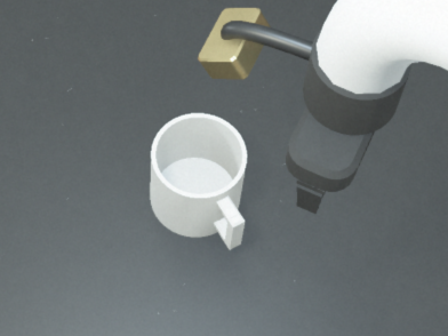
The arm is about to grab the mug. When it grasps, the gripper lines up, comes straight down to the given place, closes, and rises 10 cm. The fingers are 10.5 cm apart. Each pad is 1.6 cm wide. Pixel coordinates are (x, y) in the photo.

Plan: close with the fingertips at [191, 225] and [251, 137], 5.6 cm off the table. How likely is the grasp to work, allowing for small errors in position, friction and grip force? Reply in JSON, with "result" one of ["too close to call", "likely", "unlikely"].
{"result": "too close to call"}
